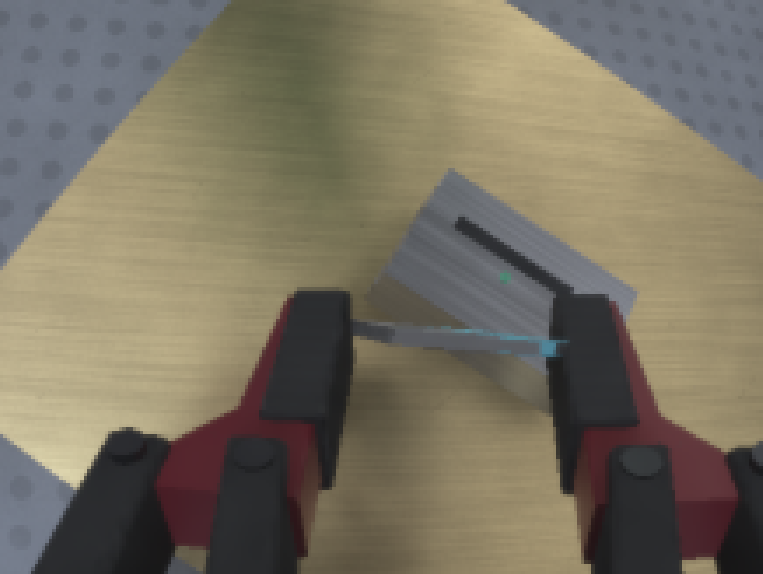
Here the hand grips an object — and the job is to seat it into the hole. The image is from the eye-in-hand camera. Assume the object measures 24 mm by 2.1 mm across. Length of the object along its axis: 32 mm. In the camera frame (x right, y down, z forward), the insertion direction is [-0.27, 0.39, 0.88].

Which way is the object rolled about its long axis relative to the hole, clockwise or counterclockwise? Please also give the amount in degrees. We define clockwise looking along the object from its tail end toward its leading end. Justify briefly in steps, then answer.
Across its leading end, its midline runs from (409, 337) to (410, 324)
Matched to the hole, that would run from (406, 336) to (413, 325)
So it's rolled about 28° counterclockwise
=> Counterclockwise, 28°
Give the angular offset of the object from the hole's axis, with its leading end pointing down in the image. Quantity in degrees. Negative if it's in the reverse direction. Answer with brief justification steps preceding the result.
Leading end at (410, 330)
30 mm back along its center line: (478, 342)
If it were straight, that would be at (474, 274)
The difference has a component of 65.4 px down in the image
At about 7.57 px/mm, that's 65.4 / 7.57 = 8.6 mm
Its tail end leans asin(8.6 / 30) = 17° that way, so its leading end points up in the image
=> -17
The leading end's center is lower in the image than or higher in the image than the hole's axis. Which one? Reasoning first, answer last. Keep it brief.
Leading end at (410, 330), hole at (515, 258)
Gap along the axis ≈ 4.0 mm
Pushed straight in, it lands at (403, 336)
Its miss has a component of 86.8 px down in the image
Scale that way ≈ 5.56 px/mm
Offset = 86.8 / 5.56 = 15.6 mm
=> Lower
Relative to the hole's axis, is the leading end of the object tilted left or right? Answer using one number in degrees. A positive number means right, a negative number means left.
-1
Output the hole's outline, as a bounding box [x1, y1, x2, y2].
[453, 214, 574, 302]
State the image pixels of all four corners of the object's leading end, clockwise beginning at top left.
(337, 317), (479, 330), (478, 343), (336, 330)
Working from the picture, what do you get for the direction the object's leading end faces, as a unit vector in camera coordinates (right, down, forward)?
[-0.28, 0.10, 0.95]
